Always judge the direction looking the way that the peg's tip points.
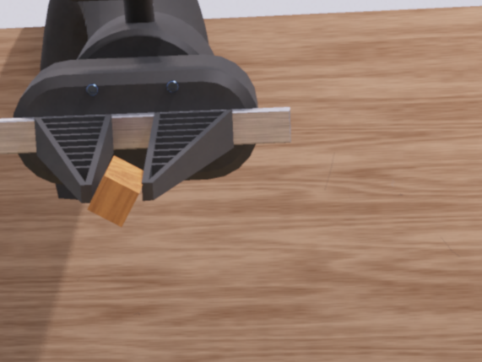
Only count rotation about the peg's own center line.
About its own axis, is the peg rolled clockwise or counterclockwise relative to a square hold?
Counterclockwise
